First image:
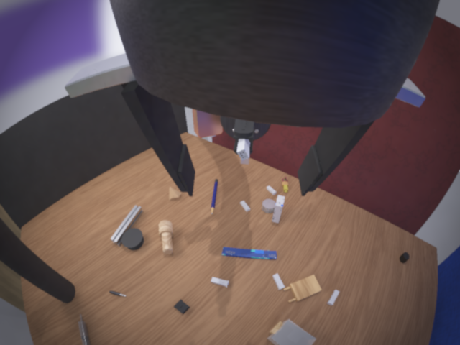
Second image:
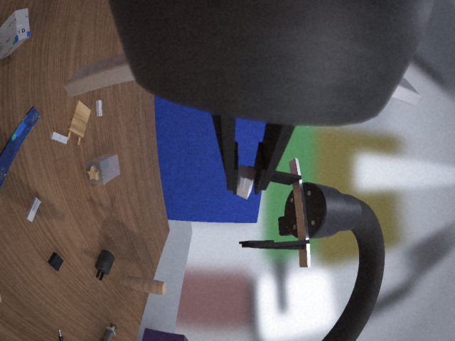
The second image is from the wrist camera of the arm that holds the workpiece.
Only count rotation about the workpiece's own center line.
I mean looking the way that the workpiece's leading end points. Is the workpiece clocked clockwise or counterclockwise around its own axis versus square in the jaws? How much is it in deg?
Clockwise, 29°
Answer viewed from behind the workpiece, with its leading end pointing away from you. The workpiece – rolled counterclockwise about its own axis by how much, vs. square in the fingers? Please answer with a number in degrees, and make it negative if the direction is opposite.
-29
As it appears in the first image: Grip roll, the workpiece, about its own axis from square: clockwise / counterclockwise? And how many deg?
Counterclockwise, 29°
